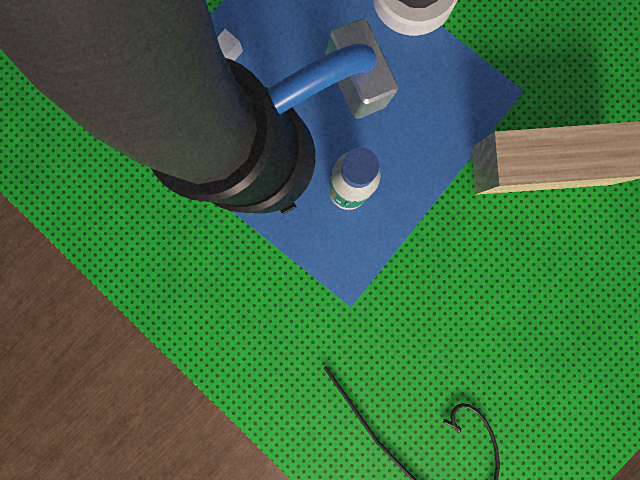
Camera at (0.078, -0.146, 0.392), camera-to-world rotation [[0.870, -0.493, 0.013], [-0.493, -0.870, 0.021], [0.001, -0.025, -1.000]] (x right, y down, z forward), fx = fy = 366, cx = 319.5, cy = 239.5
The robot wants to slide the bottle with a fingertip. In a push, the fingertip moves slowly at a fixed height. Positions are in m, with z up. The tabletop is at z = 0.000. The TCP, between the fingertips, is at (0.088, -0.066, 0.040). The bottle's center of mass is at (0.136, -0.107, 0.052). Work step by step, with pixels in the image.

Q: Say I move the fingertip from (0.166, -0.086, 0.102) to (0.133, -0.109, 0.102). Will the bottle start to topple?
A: Center of mass: (353, 181)
Path: (379, 128) to (356, 174)
The push is 0.102 m up, and the edge of the base is 0.021 m past the center of mass.
Tipping takes table friction over about 0.2, and most tables have more.
Answer: Yes
